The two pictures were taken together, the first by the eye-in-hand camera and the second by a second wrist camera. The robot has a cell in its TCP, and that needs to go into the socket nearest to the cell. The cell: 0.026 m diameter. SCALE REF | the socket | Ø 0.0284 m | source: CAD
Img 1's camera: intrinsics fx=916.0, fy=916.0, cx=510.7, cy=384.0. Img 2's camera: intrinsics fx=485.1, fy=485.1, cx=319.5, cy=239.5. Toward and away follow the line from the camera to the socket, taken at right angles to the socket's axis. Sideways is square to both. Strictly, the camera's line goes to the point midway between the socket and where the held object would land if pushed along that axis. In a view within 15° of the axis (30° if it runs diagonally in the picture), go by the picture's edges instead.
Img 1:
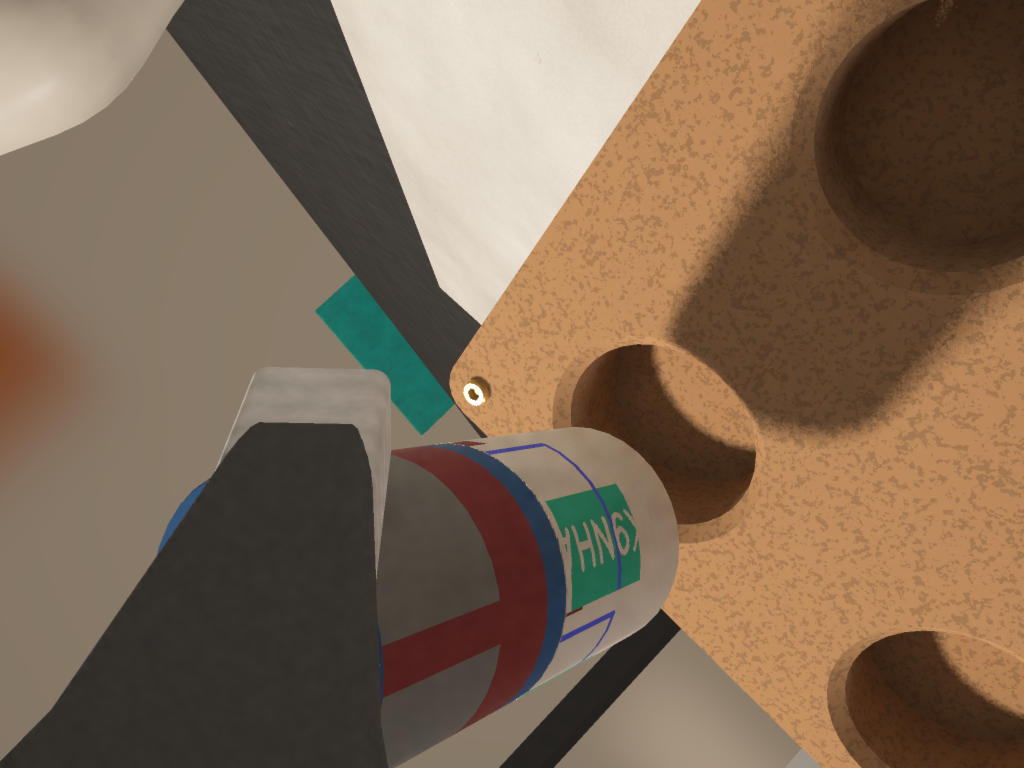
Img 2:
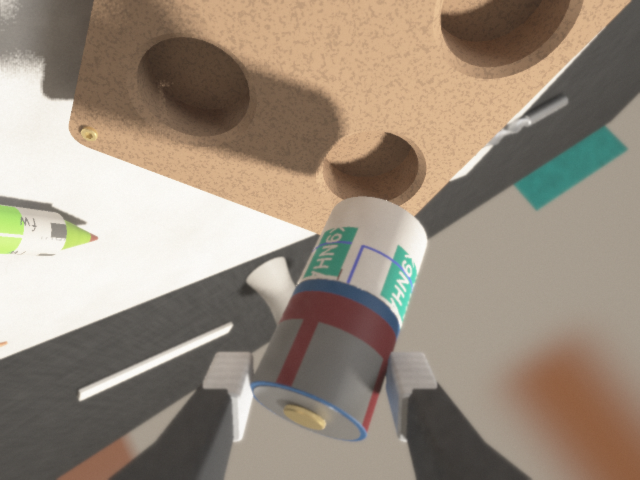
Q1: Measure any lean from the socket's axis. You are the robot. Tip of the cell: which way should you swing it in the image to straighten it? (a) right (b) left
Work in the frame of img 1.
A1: b
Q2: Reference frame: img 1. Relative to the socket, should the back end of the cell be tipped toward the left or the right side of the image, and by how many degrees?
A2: Toward the right side, 15 degrees
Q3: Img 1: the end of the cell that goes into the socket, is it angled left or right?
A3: right
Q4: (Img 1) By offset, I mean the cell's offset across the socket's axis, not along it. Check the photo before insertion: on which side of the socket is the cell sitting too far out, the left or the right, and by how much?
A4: The right, 1.2 mm
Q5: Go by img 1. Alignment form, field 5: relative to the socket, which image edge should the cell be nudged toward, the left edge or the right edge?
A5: Left edge
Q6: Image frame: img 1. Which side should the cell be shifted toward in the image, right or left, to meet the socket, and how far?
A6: Left, 1.2 mm
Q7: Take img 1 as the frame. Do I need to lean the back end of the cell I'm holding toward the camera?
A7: No.
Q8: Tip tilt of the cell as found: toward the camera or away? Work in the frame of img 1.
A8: As found, the tip is tilted 16° away from the camera.
